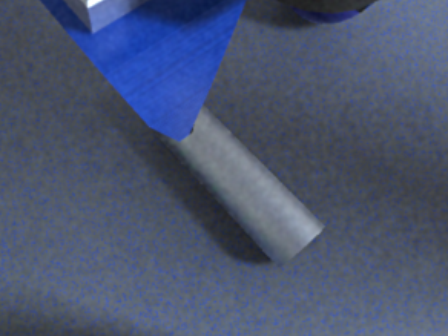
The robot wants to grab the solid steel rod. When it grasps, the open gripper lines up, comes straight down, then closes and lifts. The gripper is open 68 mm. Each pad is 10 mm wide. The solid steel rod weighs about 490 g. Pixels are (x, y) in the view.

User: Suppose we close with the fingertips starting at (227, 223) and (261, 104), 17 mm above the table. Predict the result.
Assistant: It slips out of the fingers as they lift.
